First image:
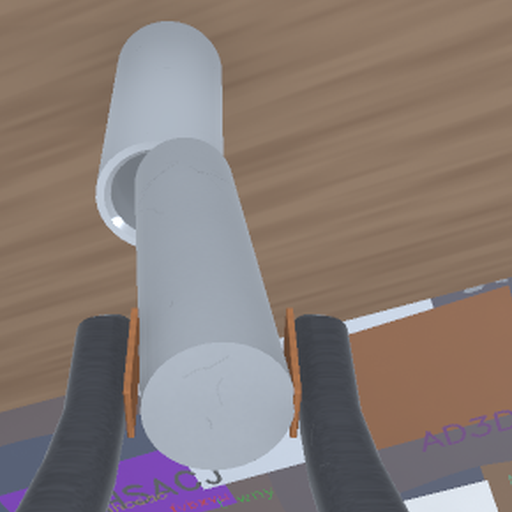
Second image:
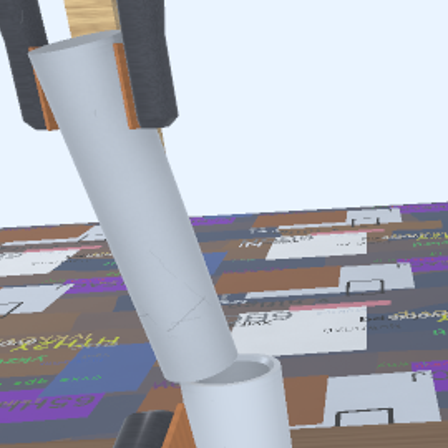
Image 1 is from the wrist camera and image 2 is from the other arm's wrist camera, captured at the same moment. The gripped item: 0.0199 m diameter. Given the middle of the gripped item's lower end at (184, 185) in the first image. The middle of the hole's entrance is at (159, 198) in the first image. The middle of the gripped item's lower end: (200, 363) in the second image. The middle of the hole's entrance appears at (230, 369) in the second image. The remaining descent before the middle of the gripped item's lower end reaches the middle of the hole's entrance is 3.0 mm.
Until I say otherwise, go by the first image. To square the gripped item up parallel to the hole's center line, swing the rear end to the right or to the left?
Left
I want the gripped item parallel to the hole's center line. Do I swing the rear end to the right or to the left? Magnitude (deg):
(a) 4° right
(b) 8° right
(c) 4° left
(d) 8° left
c
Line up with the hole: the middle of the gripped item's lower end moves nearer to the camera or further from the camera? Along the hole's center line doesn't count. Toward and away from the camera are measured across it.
Further
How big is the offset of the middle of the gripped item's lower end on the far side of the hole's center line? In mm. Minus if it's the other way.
-5.5
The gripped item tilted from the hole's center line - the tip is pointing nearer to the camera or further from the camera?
Further
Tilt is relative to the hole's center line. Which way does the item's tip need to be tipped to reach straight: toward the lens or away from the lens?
Toward the lens, by 12°.
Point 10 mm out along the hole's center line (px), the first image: (157, 226)
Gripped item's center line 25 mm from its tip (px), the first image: (191, 236)
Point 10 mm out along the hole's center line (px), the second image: (224, 333)
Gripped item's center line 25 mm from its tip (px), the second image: (166, 275)
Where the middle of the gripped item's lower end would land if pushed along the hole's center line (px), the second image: (202, 374)
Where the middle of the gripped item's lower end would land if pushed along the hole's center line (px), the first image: (184, 177)
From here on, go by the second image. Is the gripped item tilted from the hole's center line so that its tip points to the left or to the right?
Right
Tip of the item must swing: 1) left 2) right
1
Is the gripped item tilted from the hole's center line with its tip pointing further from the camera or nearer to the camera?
Further
